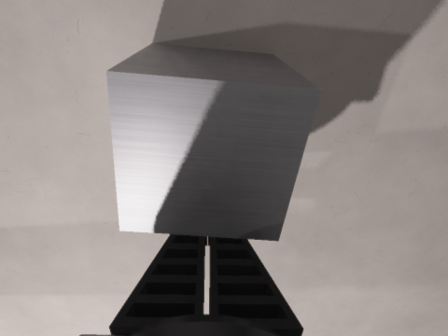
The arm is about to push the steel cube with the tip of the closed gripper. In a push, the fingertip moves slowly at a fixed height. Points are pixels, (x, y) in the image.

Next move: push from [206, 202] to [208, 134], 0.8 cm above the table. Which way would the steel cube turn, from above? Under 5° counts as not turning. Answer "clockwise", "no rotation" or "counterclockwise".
no rotation
